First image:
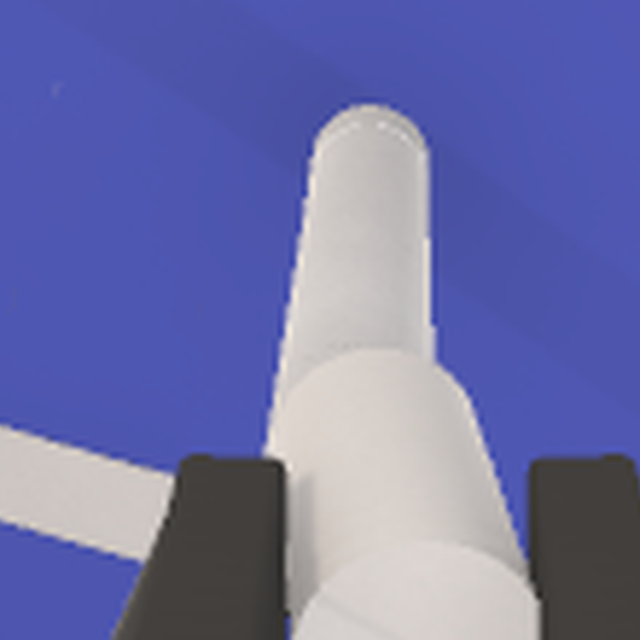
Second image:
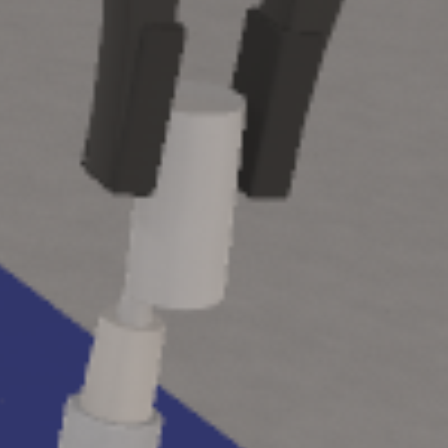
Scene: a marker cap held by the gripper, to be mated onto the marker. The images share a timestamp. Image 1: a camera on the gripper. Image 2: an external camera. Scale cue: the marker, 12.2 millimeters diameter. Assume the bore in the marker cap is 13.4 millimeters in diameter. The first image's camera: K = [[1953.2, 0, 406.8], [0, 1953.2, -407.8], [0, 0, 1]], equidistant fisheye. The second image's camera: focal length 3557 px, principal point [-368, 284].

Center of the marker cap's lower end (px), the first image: [375, 437]
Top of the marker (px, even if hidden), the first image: [340, 616]
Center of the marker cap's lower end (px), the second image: [174, 291]
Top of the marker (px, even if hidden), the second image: [145, 258]
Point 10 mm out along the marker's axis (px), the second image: [156, 202]
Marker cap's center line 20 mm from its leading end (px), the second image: [186, 177]
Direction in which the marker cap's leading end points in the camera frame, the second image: [-0.04, 0.92, 0.38]
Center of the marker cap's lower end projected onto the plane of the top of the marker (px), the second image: [173, 297]
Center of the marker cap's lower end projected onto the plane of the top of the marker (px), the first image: [376, 433]
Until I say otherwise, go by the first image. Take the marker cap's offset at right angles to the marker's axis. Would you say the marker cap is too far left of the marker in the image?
No
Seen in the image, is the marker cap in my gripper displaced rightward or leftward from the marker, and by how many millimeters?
Rightward, 2.1 mm
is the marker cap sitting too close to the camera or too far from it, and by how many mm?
too close to the camera, 17.4 mm
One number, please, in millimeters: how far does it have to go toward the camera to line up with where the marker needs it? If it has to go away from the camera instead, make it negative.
-17.4 mm
